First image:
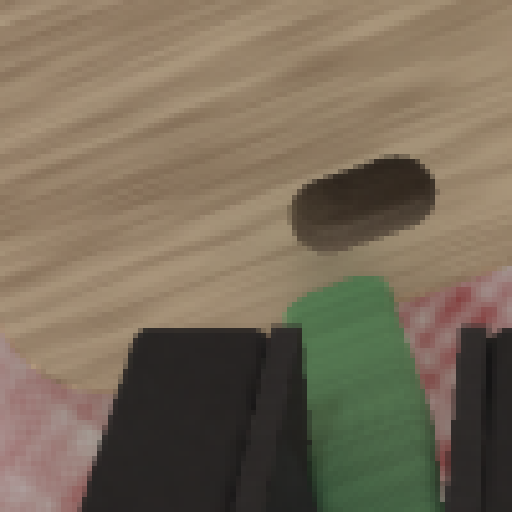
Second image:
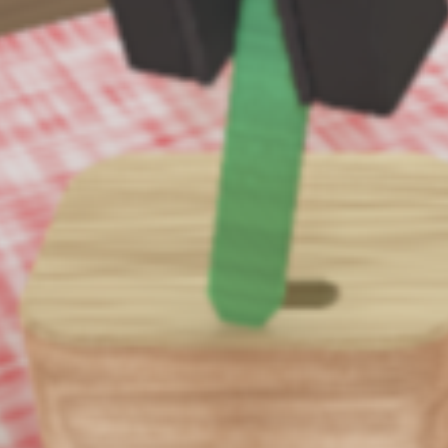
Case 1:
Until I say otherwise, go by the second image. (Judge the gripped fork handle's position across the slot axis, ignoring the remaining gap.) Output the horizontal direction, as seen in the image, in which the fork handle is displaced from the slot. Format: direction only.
left
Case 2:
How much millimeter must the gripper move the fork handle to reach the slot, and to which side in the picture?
7 mm to the right
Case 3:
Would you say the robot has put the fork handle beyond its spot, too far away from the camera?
No
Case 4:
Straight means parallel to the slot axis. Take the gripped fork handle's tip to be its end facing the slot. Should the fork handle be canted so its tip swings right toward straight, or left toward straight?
Right
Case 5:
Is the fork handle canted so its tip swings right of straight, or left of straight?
Left
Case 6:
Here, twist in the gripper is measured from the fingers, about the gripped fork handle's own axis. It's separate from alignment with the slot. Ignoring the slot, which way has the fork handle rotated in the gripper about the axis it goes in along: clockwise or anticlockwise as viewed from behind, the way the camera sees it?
anticlockwise
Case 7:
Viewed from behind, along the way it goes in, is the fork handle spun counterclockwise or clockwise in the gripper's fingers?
counterclockwise
